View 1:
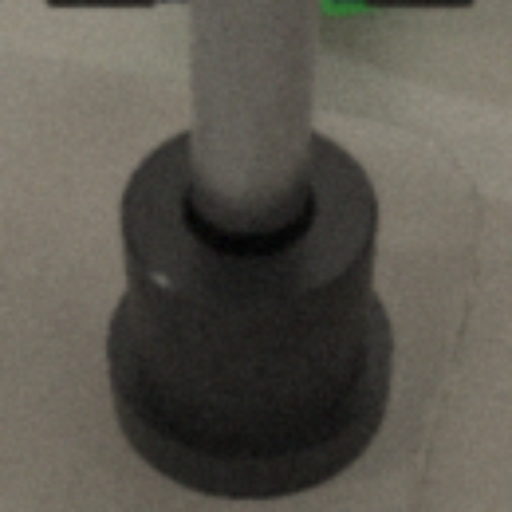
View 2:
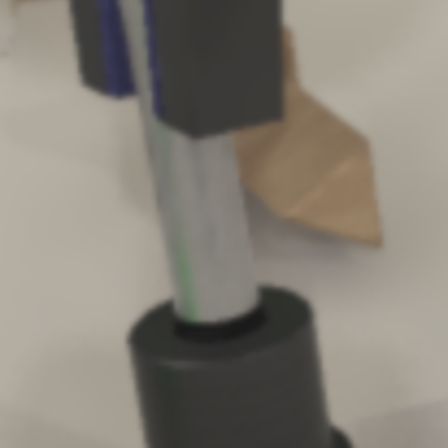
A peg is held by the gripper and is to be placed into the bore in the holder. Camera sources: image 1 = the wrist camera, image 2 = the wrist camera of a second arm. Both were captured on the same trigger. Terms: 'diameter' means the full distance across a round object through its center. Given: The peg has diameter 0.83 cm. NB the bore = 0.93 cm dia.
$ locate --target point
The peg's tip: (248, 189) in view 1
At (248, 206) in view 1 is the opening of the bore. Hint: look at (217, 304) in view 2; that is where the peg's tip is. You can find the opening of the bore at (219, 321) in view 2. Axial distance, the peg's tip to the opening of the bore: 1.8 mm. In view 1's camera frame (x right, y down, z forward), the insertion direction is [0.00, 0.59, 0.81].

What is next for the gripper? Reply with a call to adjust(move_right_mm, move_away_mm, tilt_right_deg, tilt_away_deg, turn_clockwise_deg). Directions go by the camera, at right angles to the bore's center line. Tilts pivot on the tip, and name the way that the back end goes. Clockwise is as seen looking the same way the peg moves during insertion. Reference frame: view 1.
adjust(0.0, 0.0, -2, 0, 0)
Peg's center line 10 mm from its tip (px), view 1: (252, 86)
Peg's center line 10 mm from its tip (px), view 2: (200, 208)
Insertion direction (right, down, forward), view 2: [0.14, 0.95, 0.27]
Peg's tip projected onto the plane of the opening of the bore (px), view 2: (219, 321)
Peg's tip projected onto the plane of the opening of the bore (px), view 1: (248, 206)
